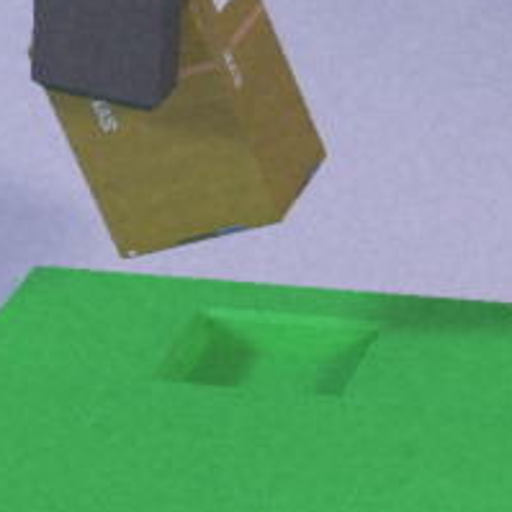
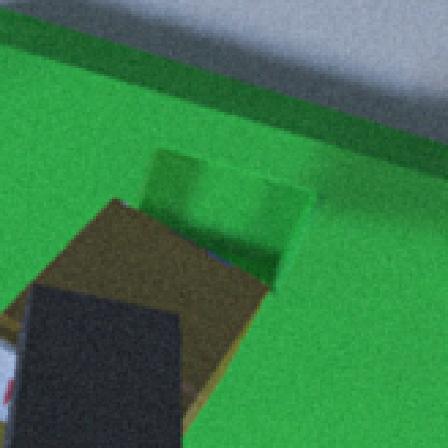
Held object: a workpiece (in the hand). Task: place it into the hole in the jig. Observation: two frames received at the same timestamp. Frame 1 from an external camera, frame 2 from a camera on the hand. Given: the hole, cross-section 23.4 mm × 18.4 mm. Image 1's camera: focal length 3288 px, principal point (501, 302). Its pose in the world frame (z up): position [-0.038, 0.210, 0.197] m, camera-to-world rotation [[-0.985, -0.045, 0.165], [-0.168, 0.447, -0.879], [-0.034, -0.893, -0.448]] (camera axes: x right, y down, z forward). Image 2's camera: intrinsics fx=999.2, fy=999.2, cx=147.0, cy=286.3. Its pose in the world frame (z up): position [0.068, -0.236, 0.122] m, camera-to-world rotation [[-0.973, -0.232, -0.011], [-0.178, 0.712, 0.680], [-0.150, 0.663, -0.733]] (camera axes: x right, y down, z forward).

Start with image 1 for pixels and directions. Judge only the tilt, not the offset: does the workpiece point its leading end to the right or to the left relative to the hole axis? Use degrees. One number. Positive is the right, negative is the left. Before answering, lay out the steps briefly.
Leading end at (226, 209)
10 mm back along its center line: (195, 138)
If it were straight, that would be at (220, 135)
The difference has a component of 25.5 px to the left
At about 8.18 px/mm, that's 25.5 / 8.18 = 3.1 mm
Its tail end leans asin(3.1 / 10) = 18° that way, so its leading end points to the right
So: 18
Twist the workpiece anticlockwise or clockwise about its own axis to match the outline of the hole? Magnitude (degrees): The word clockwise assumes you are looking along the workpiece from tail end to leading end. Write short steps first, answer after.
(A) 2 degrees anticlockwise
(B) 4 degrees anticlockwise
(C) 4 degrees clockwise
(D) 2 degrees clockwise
Across its leading end, its midline runs from (151, 227) to (302, 191)
Matched to the hole, that would run from (150, 229) to (303, 189)
So it's rolled about 2° clockwise
So: A
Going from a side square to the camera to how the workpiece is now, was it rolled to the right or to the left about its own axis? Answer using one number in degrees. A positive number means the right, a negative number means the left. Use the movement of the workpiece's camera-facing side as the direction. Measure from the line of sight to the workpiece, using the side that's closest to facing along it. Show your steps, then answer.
Across its leading end, its midline runs from (151, 227) to (302, 191)
Square to the camera, that would run from (145, 244) to (306, 174)
So it's rolled about 29° to the left
So: -29
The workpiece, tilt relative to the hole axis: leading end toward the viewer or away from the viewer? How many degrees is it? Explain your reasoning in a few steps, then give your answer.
If it were straight, the workpiece would be seen about 65° from end-on
It's seen about 71° from end-on
Its tail end leans 71 - 65 = 6° away from the viewer, so its leading end points toward the viewer
So: toward, 6 degrees
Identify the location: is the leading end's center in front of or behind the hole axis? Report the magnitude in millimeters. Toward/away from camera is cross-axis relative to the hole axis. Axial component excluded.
behind, 3.6 mm
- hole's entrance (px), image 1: (270, 350)
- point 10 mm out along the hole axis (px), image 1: (264, 278)
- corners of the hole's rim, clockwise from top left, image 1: (204, 310), (379, 324), (339, 392), (158, 376)
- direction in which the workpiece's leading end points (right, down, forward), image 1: [0.35, 0.86, 0.37]
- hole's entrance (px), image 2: (218, 223)
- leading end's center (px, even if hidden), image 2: (172, 285)
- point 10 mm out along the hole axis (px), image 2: (211, 267)
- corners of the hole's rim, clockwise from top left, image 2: (158, 150), (317, 198), (274, 289), (127, 245)
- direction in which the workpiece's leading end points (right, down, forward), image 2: [0.46, -0.56, 0.69]
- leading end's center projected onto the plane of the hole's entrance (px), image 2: (189, 202)
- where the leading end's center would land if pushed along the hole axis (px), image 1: (236, 339)
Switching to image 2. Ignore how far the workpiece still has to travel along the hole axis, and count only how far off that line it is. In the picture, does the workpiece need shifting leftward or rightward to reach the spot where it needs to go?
It needs shifting rightward.
